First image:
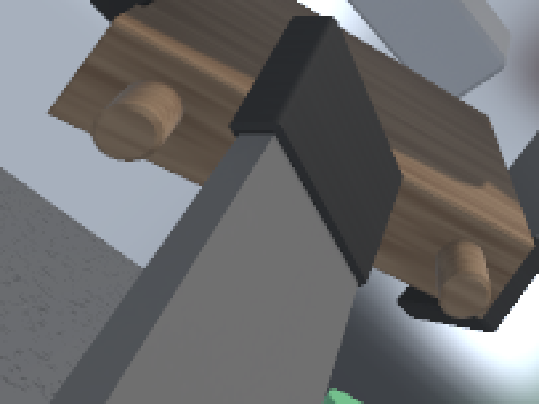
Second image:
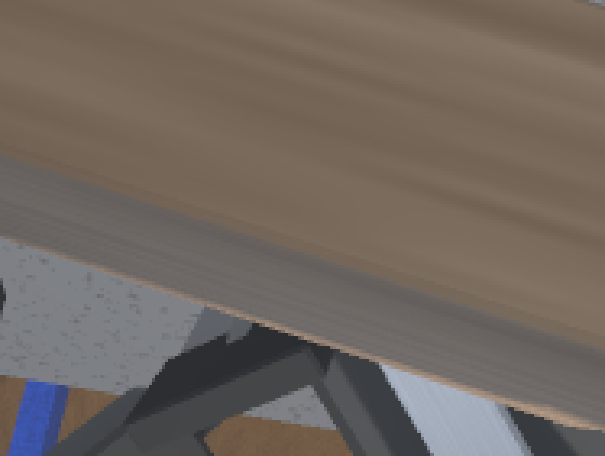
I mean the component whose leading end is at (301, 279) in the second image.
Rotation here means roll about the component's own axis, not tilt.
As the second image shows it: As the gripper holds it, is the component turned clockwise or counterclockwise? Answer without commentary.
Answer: clockwise

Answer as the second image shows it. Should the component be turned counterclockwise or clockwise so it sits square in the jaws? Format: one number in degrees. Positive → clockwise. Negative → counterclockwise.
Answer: -19

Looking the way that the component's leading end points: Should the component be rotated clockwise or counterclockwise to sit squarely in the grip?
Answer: counterclockwise

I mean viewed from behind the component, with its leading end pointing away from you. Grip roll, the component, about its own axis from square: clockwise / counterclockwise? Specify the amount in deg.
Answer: clockwise, 19 degrees
